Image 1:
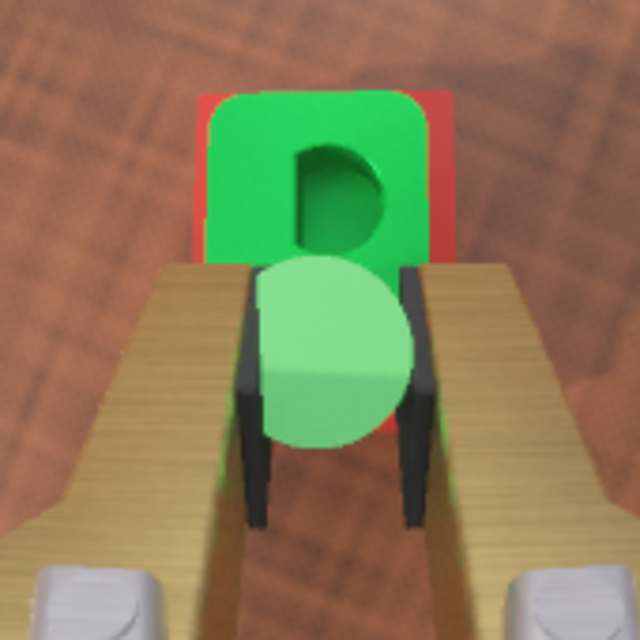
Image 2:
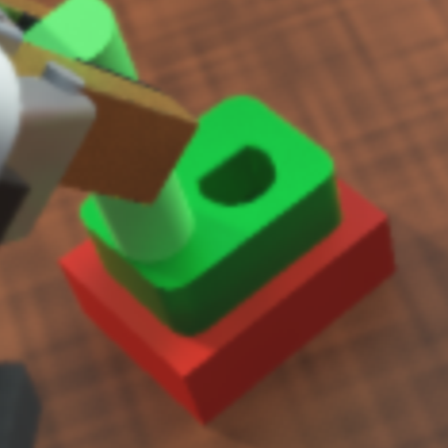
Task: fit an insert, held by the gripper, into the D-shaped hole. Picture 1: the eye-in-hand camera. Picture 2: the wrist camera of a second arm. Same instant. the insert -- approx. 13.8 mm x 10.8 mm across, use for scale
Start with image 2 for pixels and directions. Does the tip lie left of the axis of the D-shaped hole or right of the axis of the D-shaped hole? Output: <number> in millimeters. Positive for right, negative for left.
-16

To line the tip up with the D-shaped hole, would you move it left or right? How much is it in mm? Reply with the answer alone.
Right, 16 mm

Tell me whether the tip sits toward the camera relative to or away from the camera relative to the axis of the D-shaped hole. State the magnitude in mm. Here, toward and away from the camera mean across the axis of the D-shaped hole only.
Toward, 7 mm

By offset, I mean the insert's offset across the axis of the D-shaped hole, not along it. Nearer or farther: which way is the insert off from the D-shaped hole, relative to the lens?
Nearer

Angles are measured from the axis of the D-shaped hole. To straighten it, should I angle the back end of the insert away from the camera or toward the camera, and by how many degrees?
Away from the camera, 4 degrees

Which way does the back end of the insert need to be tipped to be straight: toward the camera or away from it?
The back end needs to be tipped away from the camera.
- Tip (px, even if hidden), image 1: (324, 341)
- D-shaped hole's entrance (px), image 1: (327, 198)
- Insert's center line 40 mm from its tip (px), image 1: (317, 350)
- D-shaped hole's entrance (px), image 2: (236, 174)
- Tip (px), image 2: (153, 227)
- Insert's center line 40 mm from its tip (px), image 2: (78, 62)
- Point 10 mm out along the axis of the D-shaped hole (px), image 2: (224, 133)
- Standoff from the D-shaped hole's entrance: 1 mm
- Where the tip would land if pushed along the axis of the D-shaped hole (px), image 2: (154, 232)
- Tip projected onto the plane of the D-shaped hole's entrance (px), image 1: (324, 341)
